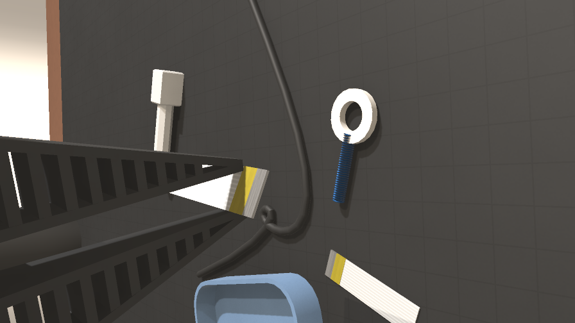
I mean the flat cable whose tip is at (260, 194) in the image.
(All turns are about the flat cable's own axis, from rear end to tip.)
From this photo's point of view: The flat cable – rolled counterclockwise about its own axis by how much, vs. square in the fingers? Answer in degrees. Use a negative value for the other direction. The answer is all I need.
-31

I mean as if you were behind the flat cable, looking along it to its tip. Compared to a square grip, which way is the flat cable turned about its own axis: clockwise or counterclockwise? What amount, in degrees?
Counterclockwise, 31 degrees

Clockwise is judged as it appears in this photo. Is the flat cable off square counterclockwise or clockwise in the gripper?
Clockwise

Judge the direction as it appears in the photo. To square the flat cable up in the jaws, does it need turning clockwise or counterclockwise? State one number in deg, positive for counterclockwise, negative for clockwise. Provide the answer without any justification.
31
